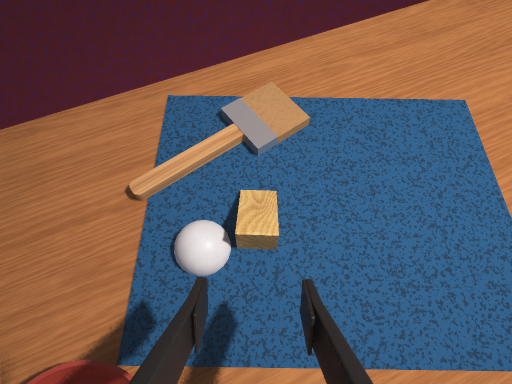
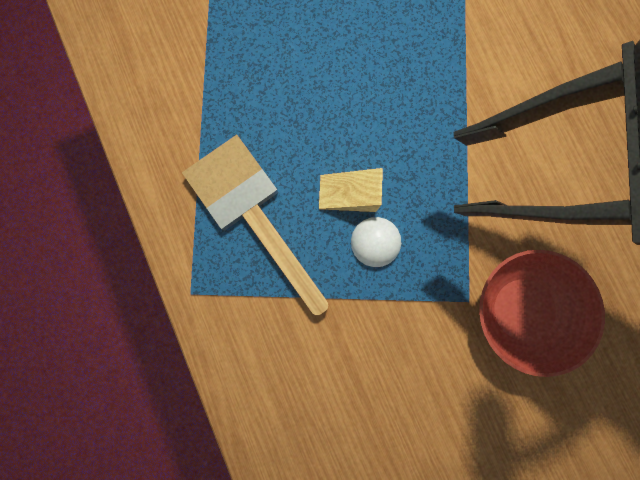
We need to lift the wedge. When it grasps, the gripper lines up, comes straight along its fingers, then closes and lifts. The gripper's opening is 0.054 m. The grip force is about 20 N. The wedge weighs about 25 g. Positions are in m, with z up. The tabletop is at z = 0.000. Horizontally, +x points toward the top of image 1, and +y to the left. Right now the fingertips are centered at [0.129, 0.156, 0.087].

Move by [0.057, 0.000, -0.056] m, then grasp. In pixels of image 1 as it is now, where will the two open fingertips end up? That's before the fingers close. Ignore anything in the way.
[221, 235] and [287, 236]

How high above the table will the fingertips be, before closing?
0.031 m

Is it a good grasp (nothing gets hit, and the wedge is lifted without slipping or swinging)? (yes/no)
yes
